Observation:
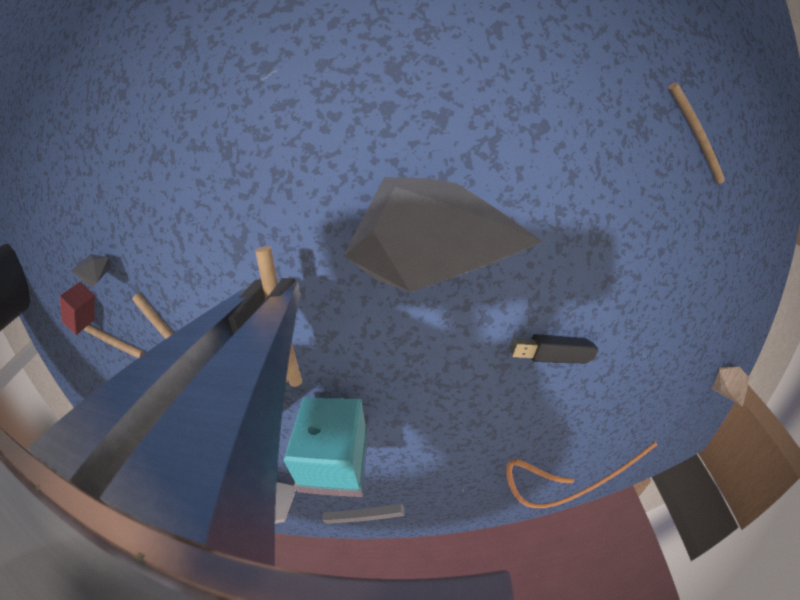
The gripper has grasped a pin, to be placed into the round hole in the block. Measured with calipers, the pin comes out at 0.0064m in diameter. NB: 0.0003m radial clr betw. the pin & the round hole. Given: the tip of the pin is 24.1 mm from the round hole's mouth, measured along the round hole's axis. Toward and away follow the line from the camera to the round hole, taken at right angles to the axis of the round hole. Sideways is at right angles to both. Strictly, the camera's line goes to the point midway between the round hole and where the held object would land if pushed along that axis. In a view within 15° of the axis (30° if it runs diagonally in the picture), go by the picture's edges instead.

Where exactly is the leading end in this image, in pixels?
(295, 381)
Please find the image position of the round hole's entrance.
(314, 429)
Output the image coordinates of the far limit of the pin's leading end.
(294, 377)
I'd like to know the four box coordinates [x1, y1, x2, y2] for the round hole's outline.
[307, 424, 321, 434]
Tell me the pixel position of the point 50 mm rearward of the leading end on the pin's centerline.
(271, 287)
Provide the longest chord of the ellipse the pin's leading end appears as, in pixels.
13 px
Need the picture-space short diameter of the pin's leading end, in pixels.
8 px
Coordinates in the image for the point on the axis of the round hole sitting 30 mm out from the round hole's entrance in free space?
(300, 386)
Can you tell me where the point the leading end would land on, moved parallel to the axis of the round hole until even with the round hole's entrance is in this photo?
(306, 415)
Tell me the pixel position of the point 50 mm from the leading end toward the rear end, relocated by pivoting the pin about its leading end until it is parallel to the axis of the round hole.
(271, 287)
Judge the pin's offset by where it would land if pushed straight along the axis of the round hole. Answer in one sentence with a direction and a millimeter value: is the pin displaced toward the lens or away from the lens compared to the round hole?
It is displaced 11 mm away from the lens.
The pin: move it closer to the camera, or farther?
Closer
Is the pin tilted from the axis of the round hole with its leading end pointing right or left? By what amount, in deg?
0°
